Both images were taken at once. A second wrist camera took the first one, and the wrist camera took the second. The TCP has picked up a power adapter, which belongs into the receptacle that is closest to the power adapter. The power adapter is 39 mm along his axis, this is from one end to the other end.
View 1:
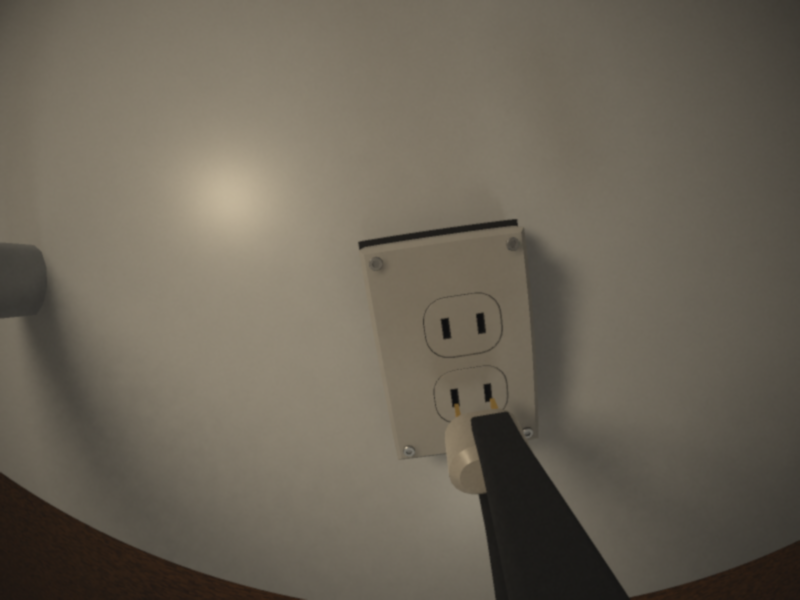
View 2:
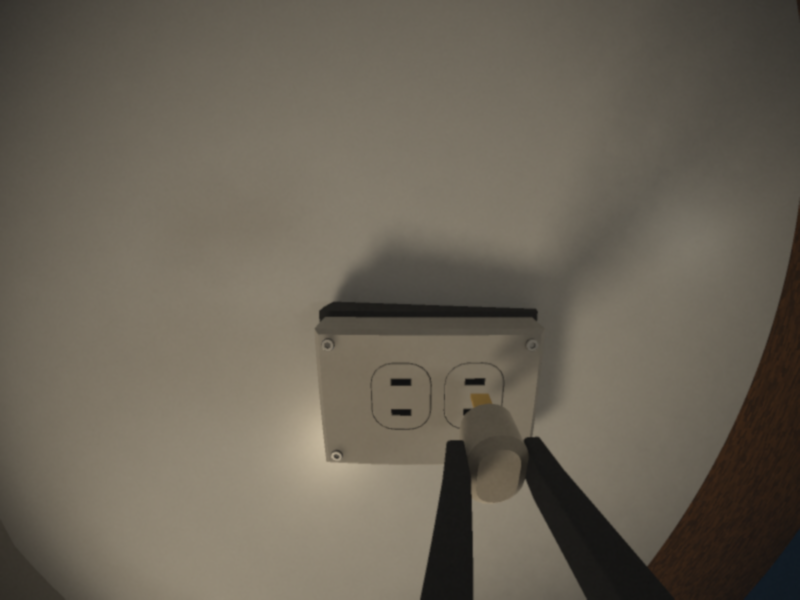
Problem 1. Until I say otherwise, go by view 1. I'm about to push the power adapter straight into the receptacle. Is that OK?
Yes. It's lined up and straight, so slide it straight in.
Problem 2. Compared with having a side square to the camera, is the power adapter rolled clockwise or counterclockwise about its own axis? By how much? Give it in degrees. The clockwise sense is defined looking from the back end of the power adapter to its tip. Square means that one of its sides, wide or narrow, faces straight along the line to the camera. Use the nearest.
Clockwise, 9 deg
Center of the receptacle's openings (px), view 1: [471, 395]
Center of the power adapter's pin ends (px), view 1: [474, 408]
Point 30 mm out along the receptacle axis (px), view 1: [484, 435]
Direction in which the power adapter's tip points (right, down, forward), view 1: [0.02, -0.21, 0.98]
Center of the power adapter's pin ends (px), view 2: [478, 411]
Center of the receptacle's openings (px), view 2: [474, 397]
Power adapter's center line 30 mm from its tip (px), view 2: [492, 458]
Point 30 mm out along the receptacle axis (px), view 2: [486, 437]
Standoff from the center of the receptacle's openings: 11 mm
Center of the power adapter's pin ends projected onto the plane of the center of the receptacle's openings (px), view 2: [473, 397]
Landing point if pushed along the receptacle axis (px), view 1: [470, 395]
